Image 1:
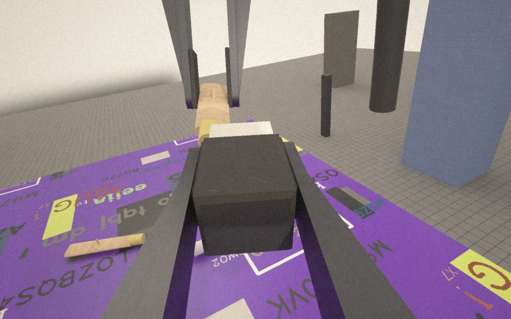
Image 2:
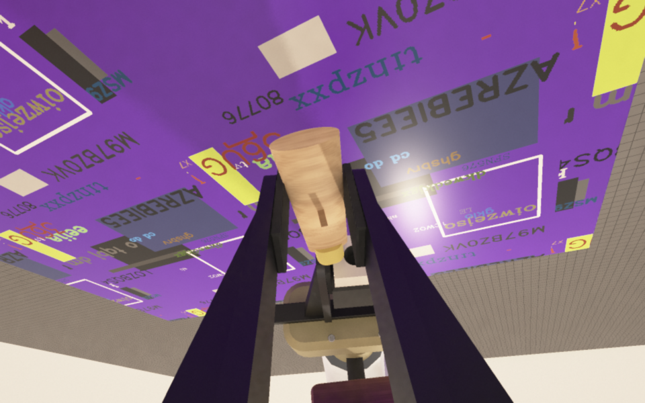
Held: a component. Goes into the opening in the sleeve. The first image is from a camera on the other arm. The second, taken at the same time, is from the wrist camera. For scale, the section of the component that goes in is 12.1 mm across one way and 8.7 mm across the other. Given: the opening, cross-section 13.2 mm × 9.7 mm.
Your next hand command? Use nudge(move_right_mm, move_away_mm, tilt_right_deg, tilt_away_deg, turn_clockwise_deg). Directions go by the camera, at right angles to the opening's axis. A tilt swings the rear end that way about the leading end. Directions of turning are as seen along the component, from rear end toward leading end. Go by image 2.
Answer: nudge(12.4, 1.5, 3, 0, 8)

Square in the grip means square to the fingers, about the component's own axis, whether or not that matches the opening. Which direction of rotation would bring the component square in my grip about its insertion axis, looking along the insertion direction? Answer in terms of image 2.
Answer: Clockwise
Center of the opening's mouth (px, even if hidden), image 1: [242, 144]
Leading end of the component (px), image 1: [212, 142]
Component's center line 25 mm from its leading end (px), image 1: [213, 118]
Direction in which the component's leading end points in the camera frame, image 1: [0.12, 0.54, -0.84]
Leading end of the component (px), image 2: [330, 255]
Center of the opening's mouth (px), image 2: [358, 254]
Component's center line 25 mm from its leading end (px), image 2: [324, 230]
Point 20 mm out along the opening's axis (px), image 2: [360, 235]
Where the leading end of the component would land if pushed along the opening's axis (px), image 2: [330, 257]
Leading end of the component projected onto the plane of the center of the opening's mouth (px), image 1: [212, 145]

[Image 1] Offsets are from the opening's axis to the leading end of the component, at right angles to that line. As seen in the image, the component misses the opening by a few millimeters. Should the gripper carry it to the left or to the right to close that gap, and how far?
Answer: To the right, 12.4 mm

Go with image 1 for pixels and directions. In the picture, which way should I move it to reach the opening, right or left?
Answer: right

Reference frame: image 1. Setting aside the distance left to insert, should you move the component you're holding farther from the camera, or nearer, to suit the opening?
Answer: Nearer

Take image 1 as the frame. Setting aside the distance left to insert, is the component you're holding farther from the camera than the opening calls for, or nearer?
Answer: Farther
